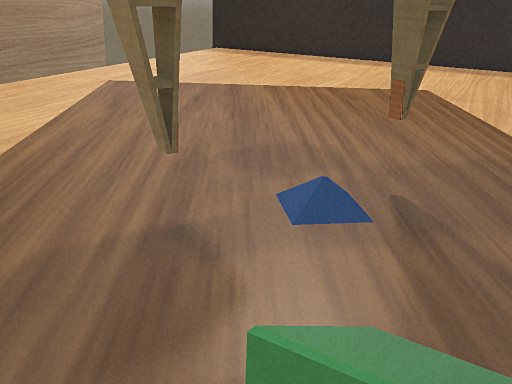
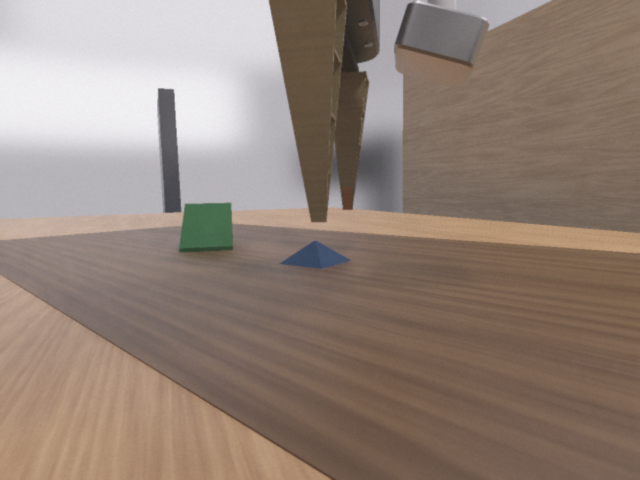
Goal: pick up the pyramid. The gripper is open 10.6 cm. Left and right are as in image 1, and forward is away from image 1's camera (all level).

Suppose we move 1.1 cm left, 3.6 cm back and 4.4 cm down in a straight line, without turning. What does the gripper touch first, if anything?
The table
